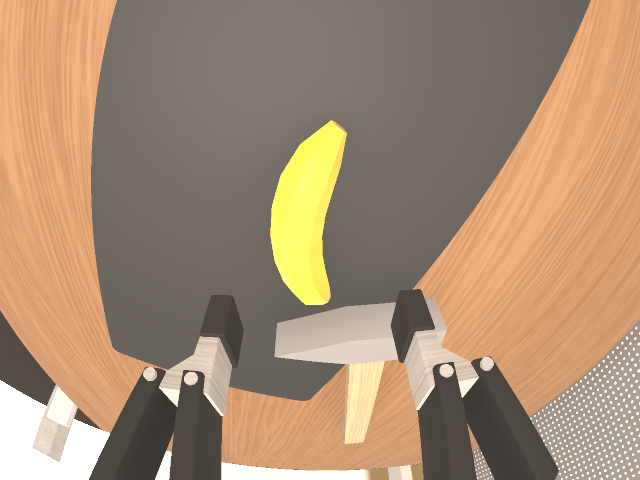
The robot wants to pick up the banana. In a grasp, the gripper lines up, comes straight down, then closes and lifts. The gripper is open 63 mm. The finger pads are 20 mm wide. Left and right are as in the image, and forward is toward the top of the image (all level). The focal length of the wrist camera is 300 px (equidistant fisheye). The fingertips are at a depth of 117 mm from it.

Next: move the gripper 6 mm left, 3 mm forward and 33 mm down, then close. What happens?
The fingers miss it, and close on air.

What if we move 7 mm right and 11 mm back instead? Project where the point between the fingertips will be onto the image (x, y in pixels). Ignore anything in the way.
(332, 328)

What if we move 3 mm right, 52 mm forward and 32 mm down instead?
(320, 157)

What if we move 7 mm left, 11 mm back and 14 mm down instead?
(301, 304)

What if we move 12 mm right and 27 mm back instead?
(343, 348)
